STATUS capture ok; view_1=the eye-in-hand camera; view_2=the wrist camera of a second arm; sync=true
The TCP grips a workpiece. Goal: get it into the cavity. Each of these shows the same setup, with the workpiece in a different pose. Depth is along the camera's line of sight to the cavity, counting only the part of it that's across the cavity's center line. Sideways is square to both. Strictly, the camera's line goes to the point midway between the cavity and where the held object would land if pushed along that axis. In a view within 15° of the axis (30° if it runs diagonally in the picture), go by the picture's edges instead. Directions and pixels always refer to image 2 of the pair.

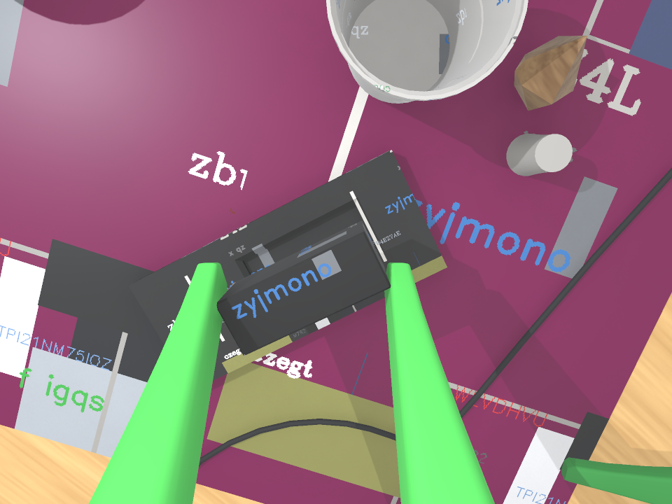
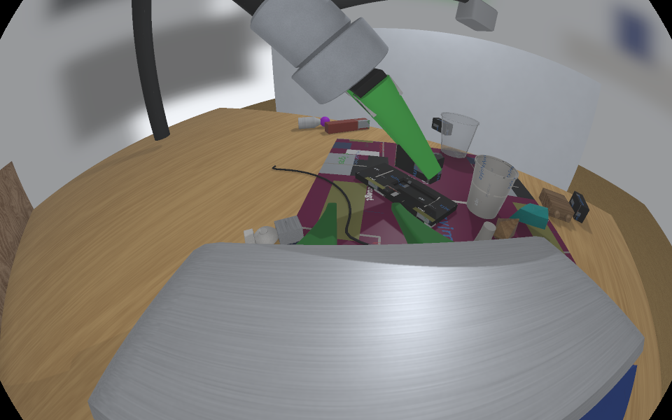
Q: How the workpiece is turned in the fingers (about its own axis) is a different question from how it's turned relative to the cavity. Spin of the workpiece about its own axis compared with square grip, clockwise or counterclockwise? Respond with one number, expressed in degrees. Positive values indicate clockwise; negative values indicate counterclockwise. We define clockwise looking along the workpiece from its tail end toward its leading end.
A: -26

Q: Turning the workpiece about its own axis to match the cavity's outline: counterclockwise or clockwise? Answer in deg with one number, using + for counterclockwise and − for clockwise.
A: 1
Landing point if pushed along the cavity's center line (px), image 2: [413, 191]

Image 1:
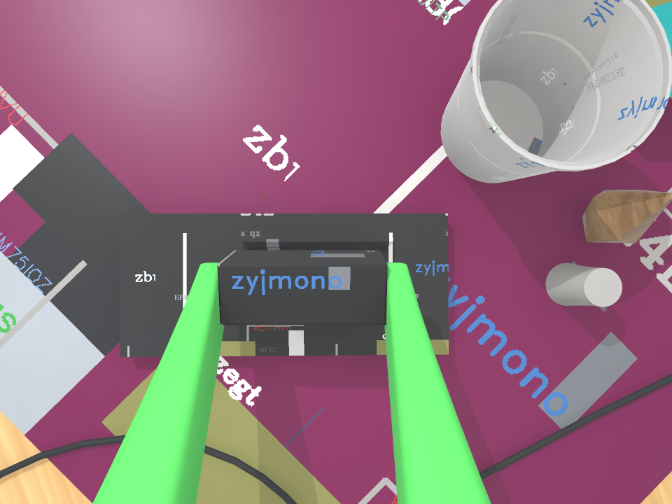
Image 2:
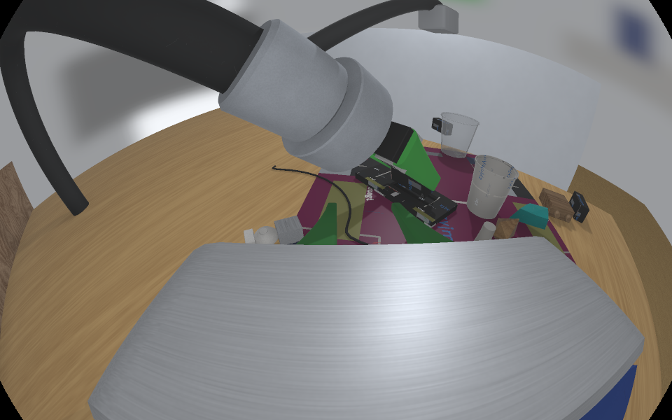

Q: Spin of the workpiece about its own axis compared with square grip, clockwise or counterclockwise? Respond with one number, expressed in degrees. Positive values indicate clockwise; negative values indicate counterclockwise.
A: 0

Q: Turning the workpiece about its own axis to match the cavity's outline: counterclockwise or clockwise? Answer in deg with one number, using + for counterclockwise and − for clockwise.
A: 0
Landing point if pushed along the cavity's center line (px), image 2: [411, 189]

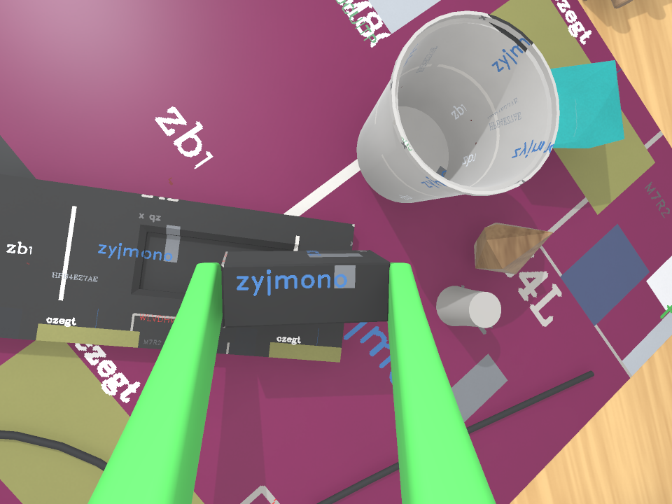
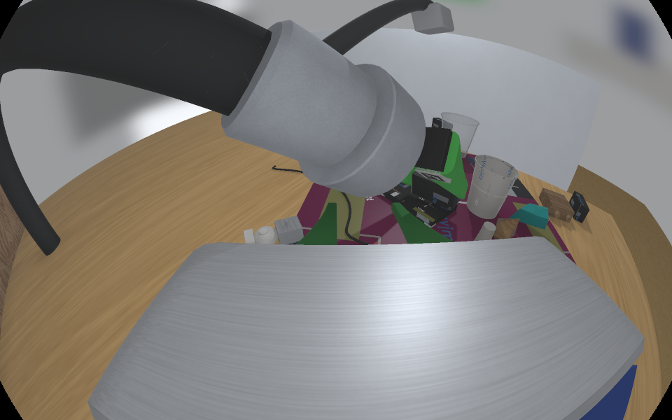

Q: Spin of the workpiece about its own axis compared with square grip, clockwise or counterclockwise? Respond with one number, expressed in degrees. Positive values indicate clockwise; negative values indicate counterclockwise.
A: 1

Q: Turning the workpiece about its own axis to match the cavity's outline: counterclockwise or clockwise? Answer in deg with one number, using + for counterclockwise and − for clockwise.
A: -8
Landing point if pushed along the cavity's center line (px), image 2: [433, 202]

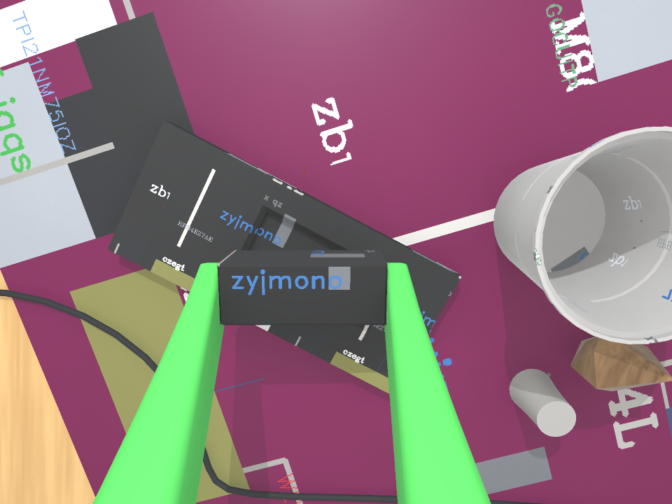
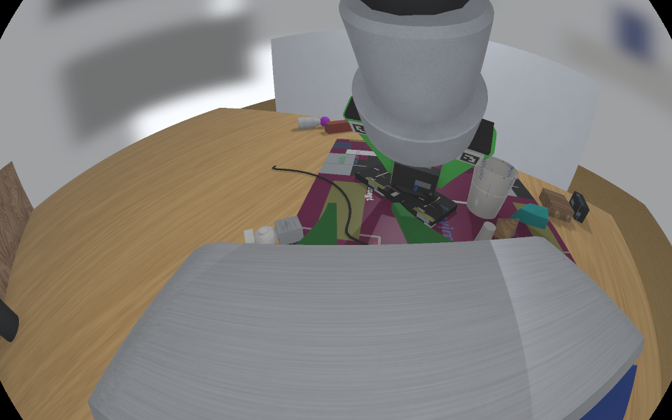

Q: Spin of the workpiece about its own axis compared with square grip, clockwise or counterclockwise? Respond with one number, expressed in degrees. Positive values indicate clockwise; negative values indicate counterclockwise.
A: 0

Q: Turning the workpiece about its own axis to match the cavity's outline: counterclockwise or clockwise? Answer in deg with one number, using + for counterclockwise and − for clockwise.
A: -28
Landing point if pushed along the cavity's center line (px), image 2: [412, 190]

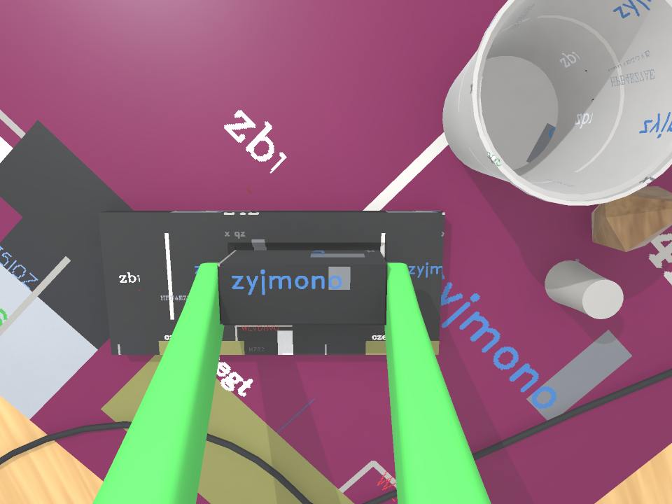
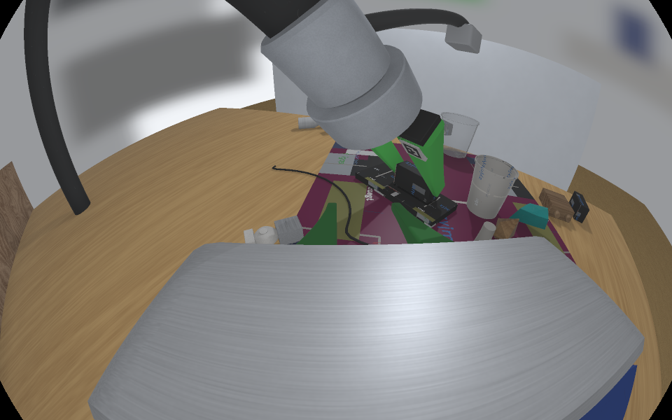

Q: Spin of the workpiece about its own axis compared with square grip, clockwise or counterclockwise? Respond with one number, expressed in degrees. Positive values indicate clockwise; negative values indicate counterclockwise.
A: 0

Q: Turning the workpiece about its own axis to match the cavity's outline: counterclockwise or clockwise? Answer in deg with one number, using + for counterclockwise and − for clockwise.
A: 0
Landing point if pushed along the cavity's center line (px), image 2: [414, 190]

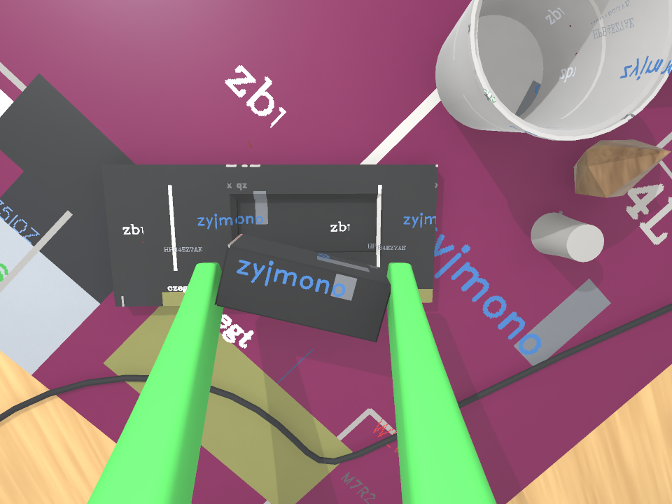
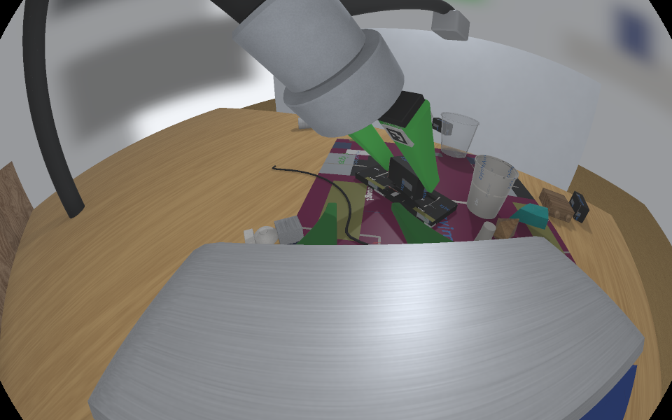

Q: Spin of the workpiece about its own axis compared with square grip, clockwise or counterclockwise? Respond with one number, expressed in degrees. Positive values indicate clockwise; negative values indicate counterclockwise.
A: 14

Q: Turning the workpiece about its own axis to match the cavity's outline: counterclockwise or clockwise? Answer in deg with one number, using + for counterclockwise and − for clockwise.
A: 14
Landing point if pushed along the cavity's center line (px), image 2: [405, 194]
